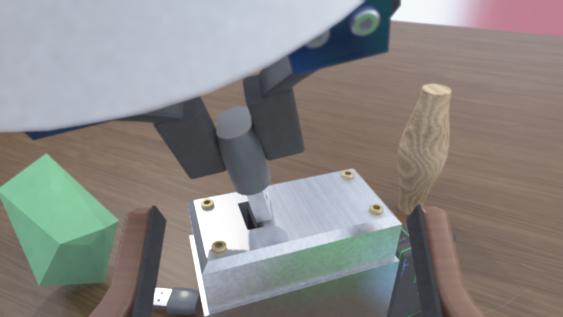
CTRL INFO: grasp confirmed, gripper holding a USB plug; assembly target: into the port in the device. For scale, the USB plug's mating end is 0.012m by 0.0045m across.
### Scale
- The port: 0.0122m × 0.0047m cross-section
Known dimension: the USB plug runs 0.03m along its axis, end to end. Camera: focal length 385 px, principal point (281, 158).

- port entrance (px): (250, 214)
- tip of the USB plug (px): (262, 206)
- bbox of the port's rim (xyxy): [237, 200, 264, 230]
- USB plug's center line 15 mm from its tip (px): (249, 167)
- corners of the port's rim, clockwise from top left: (237, 203), (252, 200), (264, 226), (247, 230)
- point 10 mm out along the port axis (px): (248, 186)
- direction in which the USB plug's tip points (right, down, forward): [0.21, 0.77, 0.60]
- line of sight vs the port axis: 49°
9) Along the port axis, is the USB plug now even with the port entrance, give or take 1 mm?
yes
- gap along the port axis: 1 mm
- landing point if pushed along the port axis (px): (262, 209)
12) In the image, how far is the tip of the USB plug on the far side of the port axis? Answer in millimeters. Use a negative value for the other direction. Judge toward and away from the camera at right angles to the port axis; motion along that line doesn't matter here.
2
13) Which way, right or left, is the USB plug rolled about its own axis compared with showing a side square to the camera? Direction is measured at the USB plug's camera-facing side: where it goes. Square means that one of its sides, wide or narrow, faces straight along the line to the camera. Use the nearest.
left
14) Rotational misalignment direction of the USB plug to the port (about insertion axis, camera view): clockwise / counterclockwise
clockwise
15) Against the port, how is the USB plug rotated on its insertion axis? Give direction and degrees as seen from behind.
Clockwise 12°
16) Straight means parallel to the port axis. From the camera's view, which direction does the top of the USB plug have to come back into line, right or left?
Right
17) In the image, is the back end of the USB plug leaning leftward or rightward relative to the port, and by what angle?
Leftward, 12°
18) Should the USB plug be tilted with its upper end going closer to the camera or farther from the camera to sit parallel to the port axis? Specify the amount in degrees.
4° farther
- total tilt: 13°
